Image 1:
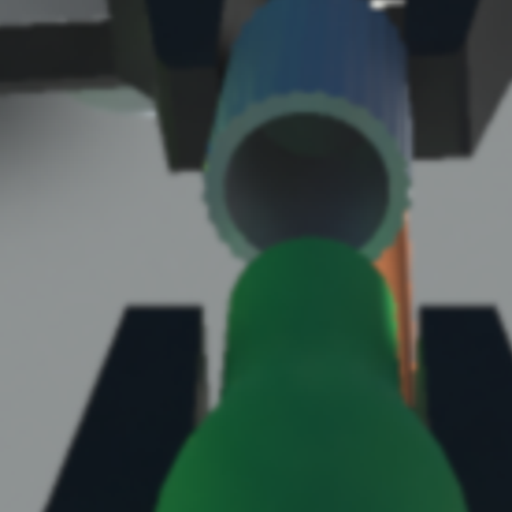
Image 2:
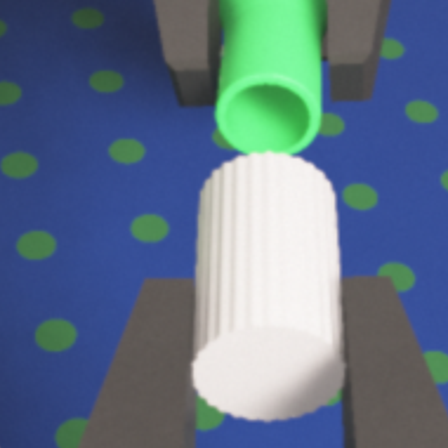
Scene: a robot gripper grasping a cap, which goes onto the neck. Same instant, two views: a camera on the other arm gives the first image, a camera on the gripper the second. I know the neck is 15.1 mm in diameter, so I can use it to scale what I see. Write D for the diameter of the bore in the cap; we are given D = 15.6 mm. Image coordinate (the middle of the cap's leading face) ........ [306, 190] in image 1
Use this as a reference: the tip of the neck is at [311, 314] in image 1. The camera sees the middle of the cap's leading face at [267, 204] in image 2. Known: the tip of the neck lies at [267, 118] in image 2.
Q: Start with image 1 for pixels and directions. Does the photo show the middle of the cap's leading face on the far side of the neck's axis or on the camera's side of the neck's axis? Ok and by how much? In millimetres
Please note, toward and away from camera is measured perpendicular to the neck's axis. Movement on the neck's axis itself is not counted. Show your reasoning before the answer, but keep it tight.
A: Leading end at [306, 190], neck at [311, 314]
Gap along the axis ≈ 9.3 mm
Pushed straight on, it lands at [306, 228]
Its miss has a component of 85.2 px towards the camera
Scale that way ≈ 10.33 px/mm
Offset = 85.2 / 10.33 = 8.2 mm
So: 8.2 mm to the camera's side

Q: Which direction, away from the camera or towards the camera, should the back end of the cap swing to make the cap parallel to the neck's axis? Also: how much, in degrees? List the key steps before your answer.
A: Leading end at [306, 190]
30 mm back along its center line: [319, 77]
If it were straight, that would be at [307, 89]
The difference has a component of 12.3 px towards the camera
At about 8.95 px/mm, that's 12.3 / 8.95 = 1.4 mm
Its back end leans asin(1.4 / 30) = 3° that way, so its leading end points away from the camera
So: 3 degrees away

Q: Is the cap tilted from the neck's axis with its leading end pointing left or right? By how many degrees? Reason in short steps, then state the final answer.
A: Leading end at [306, 190]
30 mm back along its center line: [319, 77]
If it were straight, that would be at [307, 89]
The difference has a component of 12.0 px right
At about 9.27 px/mm, that's 12.0 / 9.27 = 1.3 mm
Its back end leans asin(1.3 / 30) = 2° that way, so its leading end points left
So: 2 degrees left

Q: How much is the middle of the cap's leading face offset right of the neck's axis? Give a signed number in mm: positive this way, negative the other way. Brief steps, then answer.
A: Leading end at [306, 190], neck at [311, 314]
Gap along the axis ≈ 9.3 mm
Pushed straight on, it lands at [306, 228]
Its miss has a component of 4.6 px left
Scale that way ≈ 11.2 px/mm
Offset = 4.6 / 11.2 = 0.4 mm
So: -0.4
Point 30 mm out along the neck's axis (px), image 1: [311, 192]
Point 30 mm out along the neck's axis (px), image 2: [258, 262]
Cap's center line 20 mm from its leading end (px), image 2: [268, 307]
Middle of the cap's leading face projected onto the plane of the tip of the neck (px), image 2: [269, 163]
